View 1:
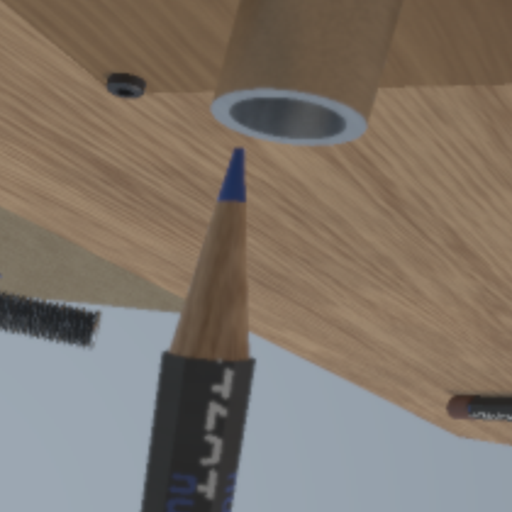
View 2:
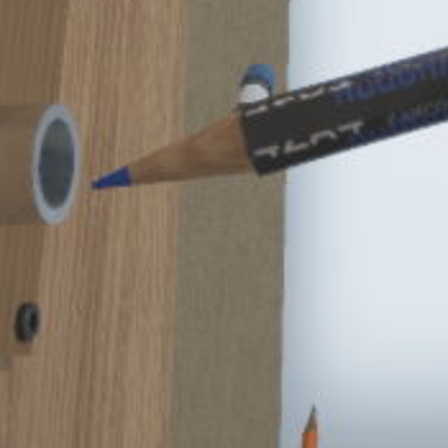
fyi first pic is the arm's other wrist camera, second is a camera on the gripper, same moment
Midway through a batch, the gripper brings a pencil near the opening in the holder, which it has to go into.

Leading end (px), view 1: [239, 147]
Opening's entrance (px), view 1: [286, 119]
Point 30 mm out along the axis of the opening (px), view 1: [208, 399]
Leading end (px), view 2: [93, 186]
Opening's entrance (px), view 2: [57, 163]
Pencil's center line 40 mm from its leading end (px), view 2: [382, 102]
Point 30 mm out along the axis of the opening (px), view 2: [284, 159]
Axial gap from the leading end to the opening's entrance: 4 mm
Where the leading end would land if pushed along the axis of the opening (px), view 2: [64, 186]
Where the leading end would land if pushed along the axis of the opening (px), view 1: [249, 110]
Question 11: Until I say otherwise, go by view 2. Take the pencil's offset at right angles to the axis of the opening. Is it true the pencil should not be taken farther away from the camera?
Yes
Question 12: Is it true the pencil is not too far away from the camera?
No
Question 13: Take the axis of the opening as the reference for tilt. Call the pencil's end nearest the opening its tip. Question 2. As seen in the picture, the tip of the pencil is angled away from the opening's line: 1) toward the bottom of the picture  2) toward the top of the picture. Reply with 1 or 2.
1
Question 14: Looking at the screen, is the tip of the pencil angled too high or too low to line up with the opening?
Too low
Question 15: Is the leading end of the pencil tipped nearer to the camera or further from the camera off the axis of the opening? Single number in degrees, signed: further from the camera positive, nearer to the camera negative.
-2
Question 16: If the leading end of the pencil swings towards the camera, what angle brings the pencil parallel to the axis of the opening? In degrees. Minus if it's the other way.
-2
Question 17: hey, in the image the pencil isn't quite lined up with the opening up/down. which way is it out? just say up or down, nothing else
down
